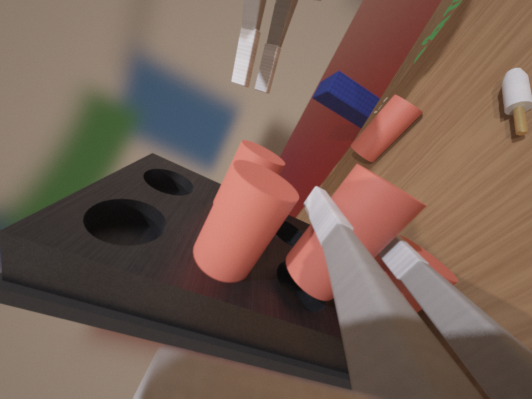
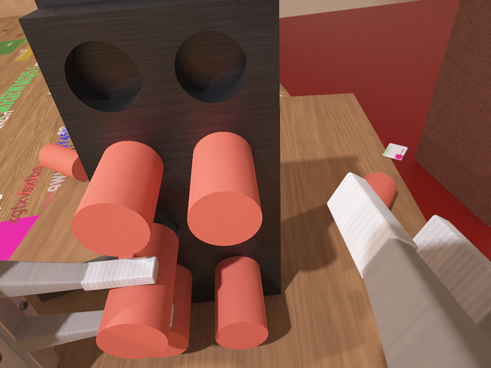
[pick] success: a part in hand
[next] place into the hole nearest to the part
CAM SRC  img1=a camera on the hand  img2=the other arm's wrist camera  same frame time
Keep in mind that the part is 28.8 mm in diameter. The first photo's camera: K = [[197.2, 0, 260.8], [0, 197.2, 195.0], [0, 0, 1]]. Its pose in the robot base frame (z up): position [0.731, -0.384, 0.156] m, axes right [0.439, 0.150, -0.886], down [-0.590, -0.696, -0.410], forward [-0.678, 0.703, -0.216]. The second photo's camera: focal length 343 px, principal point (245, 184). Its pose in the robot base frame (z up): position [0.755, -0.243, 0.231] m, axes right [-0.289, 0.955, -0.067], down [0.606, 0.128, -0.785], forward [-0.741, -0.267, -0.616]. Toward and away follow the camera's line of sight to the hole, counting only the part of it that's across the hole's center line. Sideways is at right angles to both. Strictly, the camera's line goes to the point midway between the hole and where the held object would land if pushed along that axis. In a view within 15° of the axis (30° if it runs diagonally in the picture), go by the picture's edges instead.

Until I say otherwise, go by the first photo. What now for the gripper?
It's lined up and straight, so guide it straight in.
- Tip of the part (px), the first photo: (310, 273)
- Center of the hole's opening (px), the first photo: (301, 283)
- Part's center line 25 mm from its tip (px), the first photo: (341, 238)
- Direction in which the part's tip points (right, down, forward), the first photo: [-0.47, 0.80, 0.38]
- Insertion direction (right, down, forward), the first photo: [-0.46, 0.80, 0.38]
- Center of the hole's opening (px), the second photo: (153, 230)
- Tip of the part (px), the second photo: (151, 241)
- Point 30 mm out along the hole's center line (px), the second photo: (145, 274)
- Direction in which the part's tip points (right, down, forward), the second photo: [-0.07, -0.62, 0.78]
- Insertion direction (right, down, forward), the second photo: [-0.07, -0.61, 0.79]
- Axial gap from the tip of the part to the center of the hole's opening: 8.3 mm
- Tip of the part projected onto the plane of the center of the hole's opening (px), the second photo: (153, 230)
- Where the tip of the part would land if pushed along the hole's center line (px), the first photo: (301, 283)
